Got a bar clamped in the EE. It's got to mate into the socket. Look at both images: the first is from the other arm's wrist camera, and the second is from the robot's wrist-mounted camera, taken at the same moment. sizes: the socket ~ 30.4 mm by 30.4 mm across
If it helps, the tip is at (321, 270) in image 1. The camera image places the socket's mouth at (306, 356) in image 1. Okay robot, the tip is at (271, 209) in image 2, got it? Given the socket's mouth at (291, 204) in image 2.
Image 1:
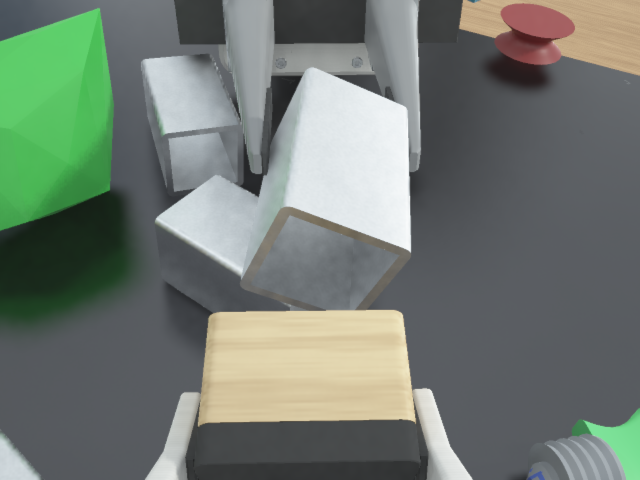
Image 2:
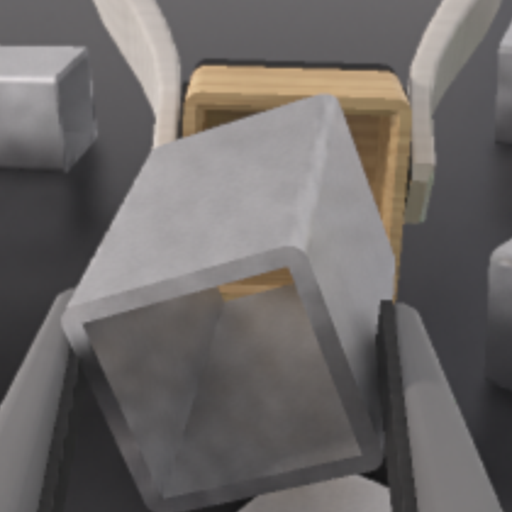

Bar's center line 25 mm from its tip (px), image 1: (329, 194)
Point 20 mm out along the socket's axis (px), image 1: (305, 277)
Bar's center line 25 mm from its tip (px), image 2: (251, 283)
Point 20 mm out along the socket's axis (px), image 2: (294, 244)
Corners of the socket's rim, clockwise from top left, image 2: (203, 111), (392, 117), (377, 293), (197, 285)
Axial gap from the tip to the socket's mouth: 1.85 cm
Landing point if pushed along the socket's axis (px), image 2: (271, 175)
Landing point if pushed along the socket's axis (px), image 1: (323, 345)

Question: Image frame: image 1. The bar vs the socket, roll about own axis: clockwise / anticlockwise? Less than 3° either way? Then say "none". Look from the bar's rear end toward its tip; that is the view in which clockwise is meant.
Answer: Anticlockwise

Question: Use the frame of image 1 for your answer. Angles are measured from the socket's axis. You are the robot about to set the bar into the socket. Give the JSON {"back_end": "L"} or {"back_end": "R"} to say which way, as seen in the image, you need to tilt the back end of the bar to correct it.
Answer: {"back_end": "L"}

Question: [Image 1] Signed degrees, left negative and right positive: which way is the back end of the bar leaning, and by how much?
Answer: +6°

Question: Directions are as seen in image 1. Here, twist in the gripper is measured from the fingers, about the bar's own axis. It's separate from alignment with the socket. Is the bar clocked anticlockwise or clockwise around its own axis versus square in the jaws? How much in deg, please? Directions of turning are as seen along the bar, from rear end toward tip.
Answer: 23° anticlockwise

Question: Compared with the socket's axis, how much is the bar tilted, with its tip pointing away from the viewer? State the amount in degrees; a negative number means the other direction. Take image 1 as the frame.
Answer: -6

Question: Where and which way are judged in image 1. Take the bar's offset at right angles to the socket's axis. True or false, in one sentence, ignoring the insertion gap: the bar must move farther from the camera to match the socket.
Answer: True, it must move farther from the camera.

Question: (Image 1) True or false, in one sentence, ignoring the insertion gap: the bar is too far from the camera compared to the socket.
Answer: False, it is not too far from the camera.

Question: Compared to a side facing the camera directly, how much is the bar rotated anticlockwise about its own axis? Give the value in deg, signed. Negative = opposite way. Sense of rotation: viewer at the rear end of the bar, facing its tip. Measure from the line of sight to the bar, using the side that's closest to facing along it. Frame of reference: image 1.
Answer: 20

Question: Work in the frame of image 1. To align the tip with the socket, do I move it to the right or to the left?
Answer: Left

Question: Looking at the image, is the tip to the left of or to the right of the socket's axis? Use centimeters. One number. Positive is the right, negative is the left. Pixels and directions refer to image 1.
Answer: 0.36

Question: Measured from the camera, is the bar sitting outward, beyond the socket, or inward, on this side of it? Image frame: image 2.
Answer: Inward

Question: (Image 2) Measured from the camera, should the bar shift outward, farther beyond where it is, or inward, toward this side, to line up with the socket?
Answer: Outward
